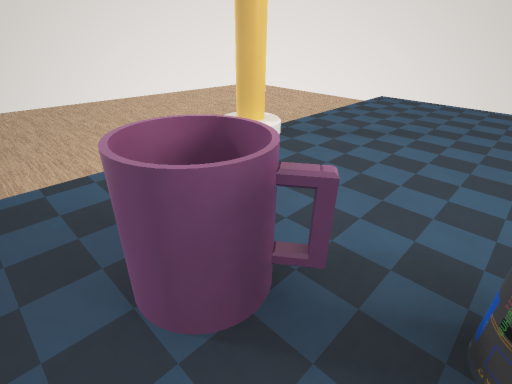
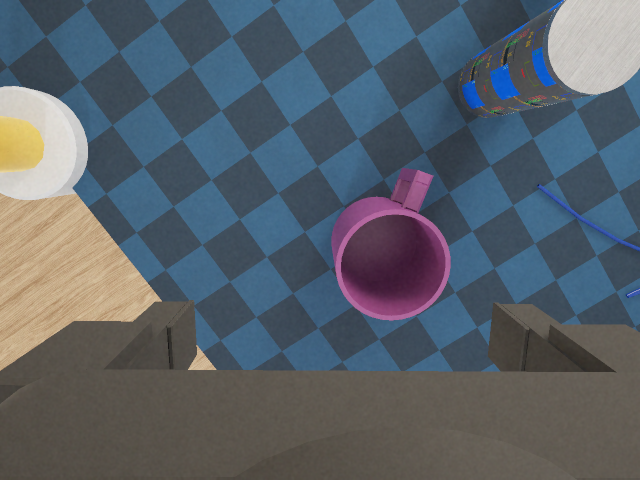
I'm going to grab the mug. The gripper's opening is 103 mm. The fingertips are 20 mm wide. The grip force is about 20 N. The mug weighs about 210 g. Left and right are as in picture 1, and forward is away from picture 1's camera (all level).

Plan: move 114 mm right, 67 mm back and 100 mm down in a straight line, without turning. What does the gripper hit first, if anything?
The can
